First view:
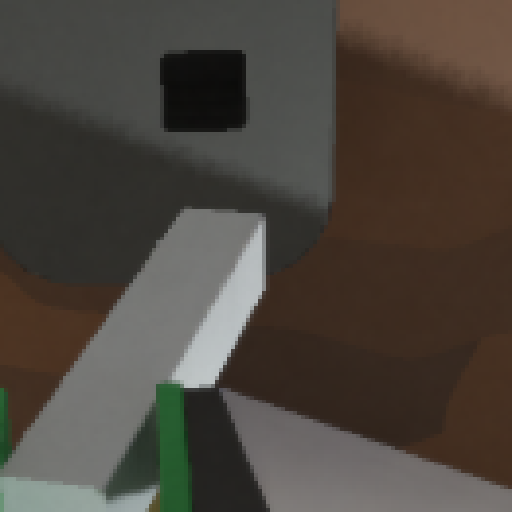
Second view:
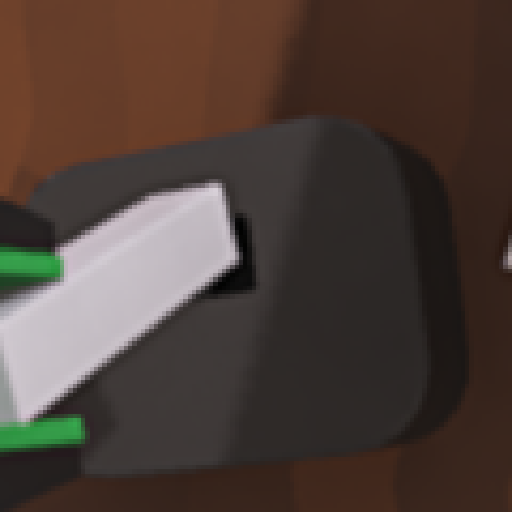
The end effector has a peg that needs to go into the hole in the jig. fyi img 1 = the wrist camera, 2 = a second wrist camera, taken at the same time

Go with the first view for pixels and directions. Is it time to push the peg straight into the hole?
Not yet. Swing the peg's back end 16.7 deg right and 3.1 deg farther from the camera, pivoting on its leading end. Move the peg 8.0 mm closer to the camera. Then push it straight in.
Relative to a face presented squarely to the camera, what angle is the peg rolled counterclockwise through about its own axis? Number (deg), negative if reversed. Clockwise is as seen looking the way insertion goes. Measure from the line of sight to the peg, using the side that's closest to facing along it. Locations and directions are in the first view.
28.9
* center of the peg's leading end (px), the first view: x=223, y=250
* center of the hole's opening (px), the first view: x=204, y=91
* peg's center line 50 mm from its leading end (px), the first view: x=75, y=492
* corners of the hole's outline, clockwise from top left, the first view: x=160, y=52, x=246, y=49, x=247, y=130, x=162, y=133
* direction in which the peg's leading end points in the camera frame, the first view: [0.28, -0.40, 0.88]
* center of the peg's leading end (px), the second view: x=191, y=229
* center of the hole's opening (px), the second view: x=216, y=258
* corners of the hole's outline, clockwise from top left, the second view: x=175, y=225, x=248, y=212, x=258, y=291, x=184, y=302
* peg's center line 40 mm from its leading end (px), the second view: x=42, y=329
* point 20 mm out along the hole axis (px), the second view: x=155, y=249
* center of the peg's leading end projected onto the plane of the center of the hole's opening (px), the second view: x=274, y=244
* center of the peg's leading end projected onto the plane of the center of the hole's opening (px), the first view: x=209, y=154
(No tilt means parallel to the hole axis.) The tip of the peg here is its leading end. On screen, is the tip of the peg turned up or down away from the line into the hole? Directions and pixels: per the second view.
up
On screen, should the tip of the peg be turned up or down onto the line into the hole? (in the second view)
down
